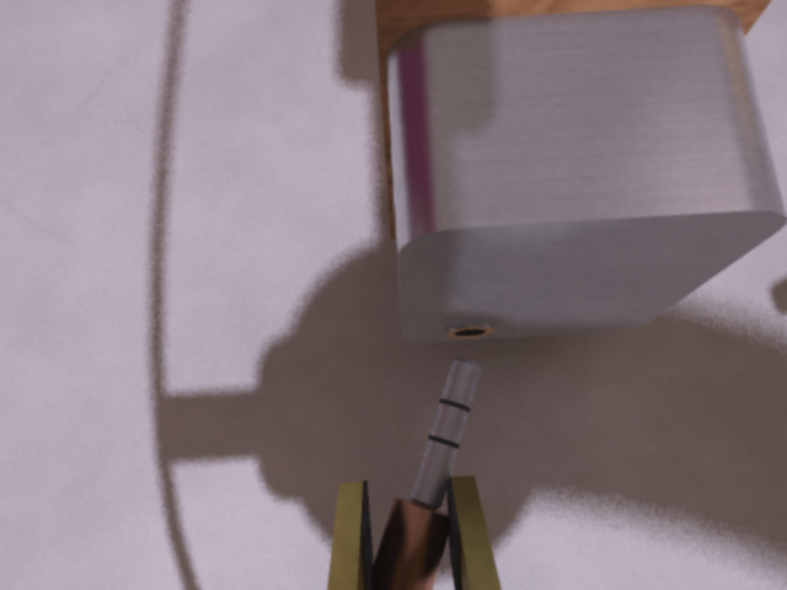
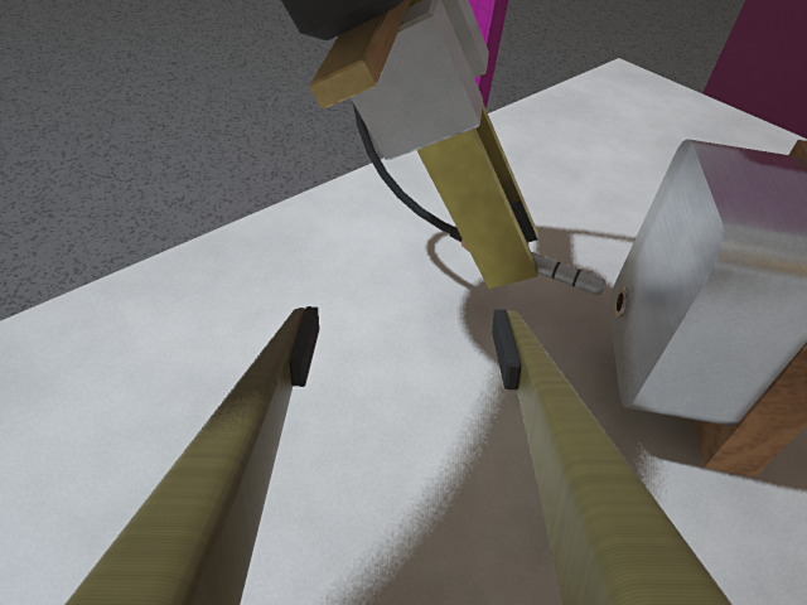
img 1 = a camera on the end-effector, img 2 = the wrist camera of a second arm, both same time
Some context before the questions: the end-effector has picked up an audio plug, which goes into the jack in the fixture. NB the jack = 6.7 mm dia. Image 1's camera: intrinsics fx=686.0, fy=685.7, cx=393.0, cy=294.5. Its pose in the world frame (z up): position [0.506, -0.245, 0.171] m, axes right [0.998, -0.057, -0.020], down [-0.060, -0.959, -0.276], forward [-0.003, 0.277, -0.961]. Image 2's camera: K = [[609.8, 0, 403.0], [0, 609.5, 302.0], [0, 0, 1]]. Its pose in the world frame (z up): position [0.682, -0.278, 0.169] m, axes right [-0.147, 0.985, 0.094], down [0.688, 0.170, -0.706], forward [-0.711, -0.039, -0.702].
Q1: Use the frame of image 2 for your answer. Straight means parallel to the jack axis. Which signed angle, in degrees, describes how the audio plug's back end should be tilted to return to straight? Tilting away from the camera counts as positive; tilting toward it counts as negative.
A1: -18.3°
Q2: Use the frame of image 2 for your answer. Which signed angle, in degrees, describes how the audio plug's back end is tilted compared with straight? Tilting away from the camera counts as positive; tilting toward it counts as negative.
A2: +18.3°
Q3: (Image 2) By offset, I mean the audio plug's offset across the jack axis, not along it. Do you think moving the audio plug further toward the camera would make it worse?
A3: Yes
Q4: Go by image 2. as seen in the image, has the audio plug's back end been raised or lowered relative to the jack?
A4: it's been raised.
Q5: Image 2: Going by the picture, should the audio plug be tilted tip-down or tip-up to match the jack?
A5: tip-up
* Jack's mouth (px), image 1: (470, 332)
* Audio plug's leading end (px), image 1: (468, 361)
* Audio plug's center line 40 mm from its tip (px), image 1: (408, 558)
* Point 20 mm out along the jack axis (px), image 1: (478, 427)
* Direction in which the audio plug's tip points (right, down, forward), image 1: [0.31, -0.93, 0.21]
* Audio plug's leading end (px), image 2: (603, 288)
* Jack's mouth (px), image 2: (619, 302)
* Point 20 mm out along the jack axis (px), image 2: (562, 292)
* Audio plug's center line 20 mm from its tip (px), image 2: (548, 267)
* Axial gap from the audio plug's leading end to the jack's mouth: 6.8 mm
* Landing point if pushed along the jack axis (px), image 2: (623, 291)
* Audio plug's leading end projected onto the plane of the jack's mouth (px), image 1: (465, 328)
